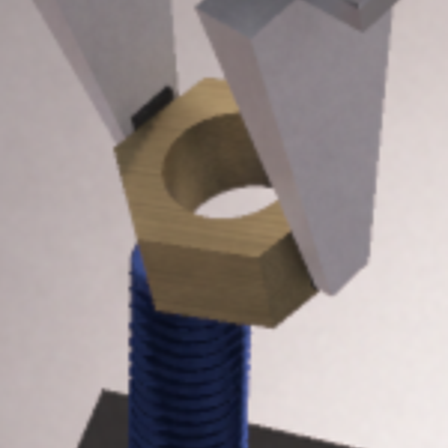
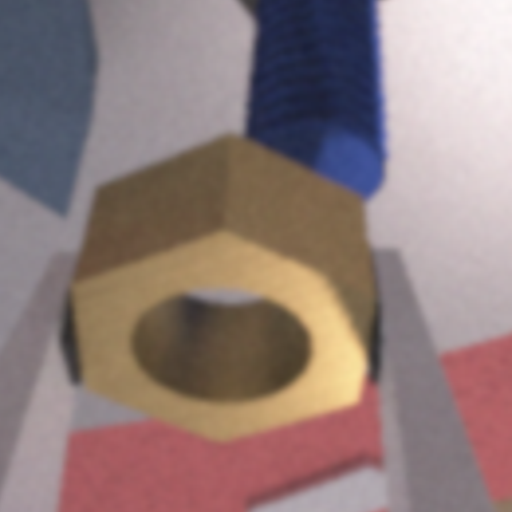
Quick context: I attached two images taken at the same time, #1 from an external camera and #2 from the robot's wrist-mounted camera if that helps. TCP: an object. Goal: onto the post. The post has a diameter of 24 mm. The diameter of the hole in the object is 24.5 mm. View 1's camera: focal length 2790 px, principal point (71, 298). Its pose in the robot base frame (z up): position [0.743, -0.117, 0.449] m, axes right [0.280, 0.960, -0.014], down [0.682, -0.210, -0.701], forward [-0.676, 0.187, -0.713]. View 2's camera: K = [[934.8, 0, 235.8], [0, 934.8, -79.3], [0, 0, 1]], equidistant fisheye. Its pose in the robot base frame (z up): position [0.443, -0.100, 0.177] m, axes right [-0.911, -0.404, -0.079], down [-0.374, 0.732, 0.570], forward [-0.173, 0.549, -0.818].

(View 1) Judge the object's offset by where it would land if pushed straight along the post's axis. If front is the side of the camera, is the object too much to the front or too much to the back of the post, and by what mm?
Too much to the front, 7.5 mm.
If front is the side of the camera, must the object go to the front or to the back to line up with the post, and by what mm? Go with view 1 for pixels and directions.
To the back, 7.5 mm.
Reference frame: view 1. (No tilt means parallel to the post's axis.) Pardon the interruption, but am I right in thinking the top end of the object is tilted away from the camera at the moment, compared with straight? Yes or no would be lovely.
No
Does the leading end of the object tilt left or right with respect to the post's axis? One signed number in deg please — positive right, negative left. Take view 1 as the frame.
10
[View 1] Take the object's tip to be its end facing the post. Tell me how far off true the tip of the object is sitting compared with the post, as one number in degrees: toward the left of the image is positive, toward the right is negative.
-10°
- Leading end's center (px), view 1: (247, 238)
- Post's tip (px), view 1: (191, 259)
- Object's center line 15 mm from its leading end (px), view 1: (235, 184)
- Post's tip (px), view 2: (313, 176)
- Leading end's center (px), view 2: (227, 247)
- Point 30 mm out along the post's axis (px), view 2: (308, 341)
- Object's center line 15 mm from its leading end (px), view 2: (223, 321)
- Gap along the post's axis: 13.3 mm
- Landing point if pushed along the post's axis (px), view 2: (235, 180)
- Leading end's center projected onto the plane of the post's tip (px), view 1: (245, 290)
